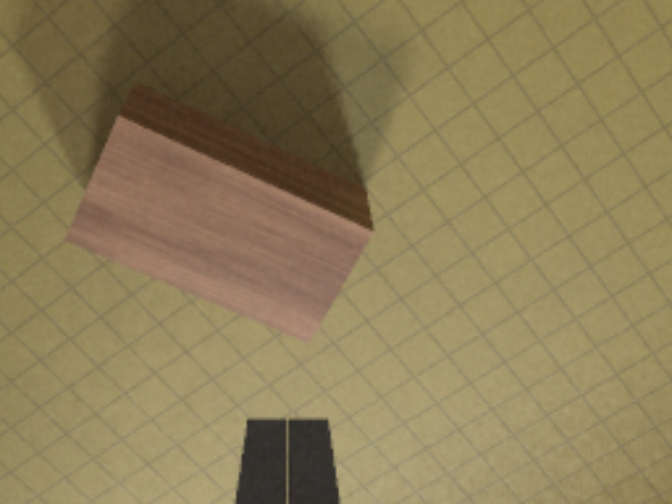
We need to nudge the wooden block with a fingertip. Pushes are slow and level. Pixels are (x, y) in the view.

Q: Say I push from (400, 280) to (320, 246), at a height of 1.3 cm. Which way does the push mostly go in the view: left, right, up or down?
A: left

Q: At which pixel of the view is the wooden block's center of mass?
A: (222, 212)

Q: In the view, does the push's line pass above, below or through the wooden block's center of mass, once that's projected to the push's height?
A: Through it

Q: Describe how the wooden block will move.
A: It slides along with almost no turn.
